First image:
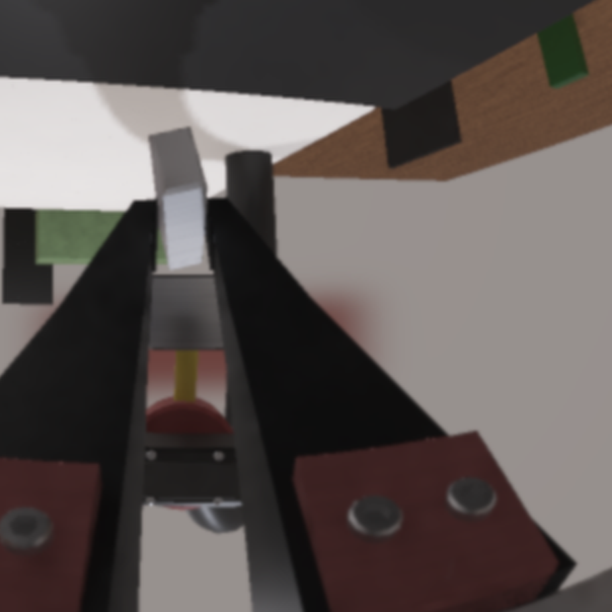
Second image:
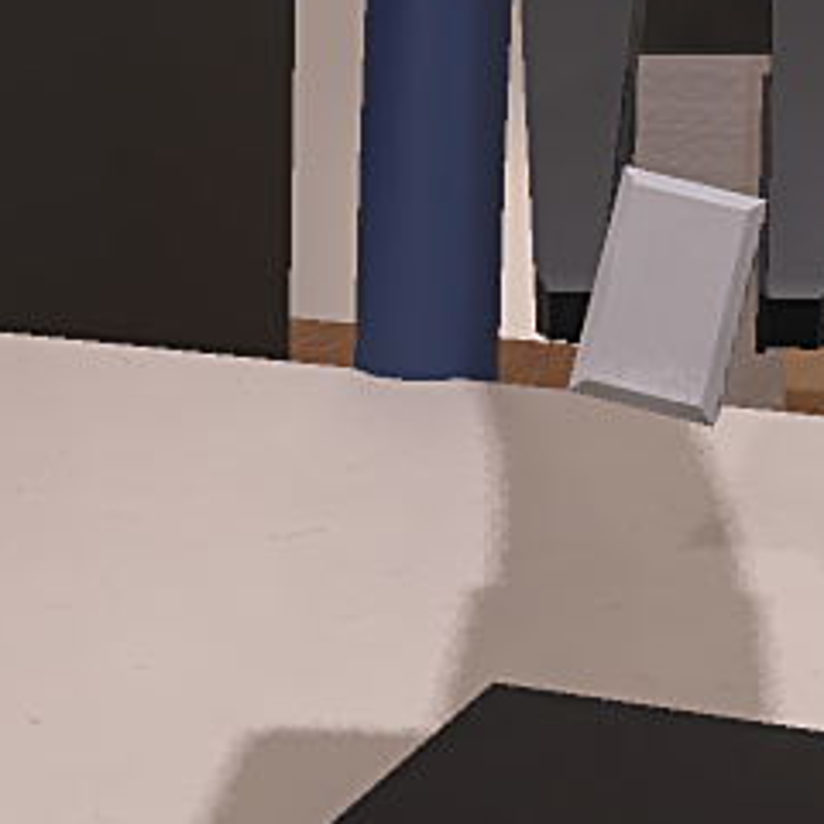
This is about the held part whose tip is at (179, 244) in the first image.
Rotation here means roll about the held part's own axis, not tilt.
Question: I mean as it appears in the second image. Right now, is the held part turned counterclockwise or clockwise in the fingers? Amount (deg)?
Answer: Clockwise, 12 degrees
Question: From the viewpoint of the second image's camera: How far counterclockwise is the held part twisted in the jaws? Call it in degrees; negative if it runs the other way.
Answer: -12
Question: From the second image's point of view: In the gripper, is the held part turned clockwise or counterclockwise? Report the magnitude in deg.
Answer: Clockwise, 12 degrees
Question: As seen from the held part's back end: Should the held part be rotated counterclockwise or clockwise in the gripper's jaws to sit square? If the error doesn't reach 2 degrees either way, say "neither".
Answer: Clockwise
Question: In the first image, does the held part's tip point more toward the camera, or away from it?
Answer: Away
